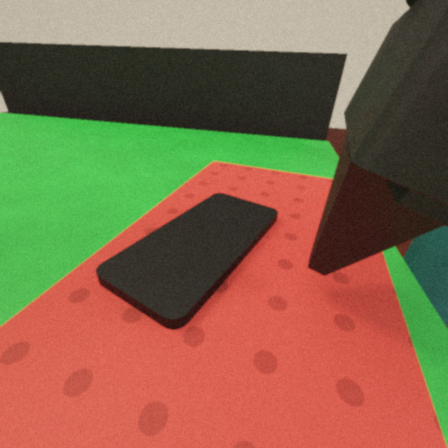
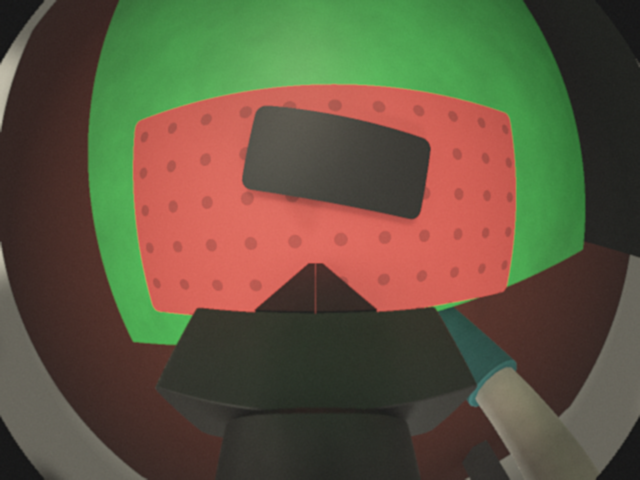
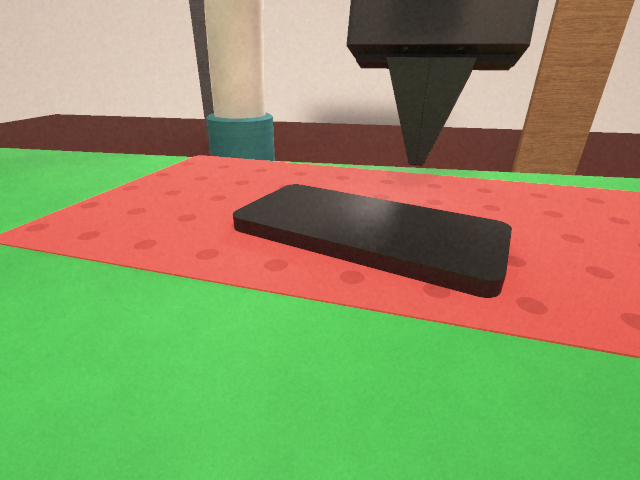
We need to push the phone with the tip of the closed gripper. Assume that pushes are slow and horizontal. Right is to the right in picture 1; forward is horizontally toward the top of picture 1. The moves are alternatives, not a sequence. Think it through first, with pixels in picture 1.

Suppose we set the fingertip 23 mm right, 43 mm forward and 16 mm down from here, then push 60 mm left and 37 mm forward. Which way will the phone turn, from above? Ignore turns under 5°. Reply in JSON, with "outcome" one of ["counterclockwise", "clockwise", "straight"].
Center of mass: [204, 238]
Path: [322, 246] to [241, 218]
Looking along the push, its line passes 44 mm right of the center of mass.
Pushing on the right turns it counterclockwise.
Answer: {"outcome": "counterclockwise"}

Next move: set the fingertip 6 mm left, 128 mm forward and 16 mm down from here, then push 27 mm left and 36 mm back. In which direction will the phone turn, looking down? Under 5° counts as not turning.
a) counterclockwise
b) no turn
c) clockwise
Center of mass: [204, 238]
Path: [268, 196] to [245, 212]
Looking along the push, its line passes 1 mm left of the center of mass.
That leaves almost no lever to turn it.
Answer: b
